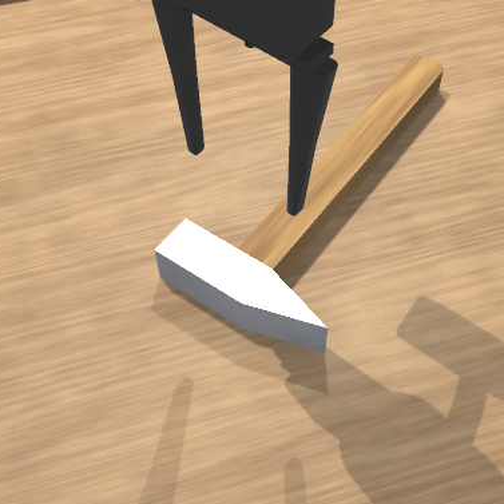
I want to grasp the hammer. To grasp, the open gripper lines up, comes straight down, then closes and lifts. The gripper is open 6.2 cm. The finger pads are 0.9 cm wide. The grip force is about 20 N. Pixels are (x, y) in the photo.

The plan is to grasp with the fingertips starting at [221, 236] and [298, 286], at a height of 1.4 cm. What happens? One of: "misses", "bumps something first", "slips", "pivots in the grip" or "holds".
holds
